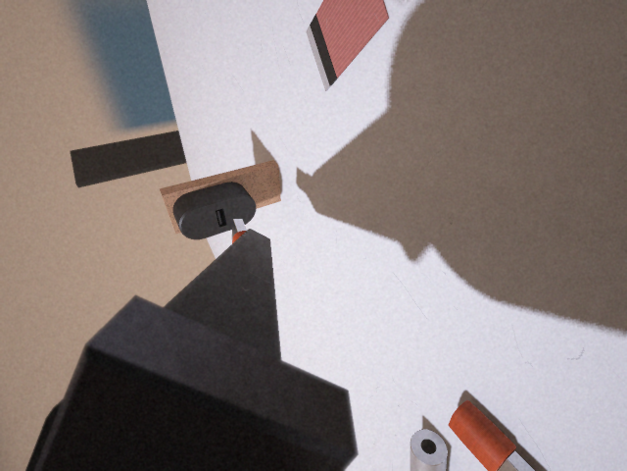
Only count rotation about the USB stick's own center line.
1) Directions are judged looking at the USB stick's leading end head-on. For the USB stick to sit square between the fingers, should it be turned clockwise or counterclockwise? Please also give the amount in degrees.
Counterclockwise, 22 degrees
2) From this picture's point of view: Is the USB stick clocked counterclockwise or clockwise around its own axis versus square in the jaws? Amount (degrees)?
Counterclockwise, 22 degrees
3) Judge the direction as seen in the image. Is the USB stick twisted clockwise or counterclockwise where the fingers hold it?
Counterclockwise
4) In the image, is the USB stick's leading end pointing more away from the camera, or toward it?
Away
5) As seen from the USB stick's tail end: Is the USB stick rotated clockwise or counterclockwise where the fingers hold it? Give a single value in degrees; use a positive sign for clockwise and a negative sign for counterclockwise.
-22
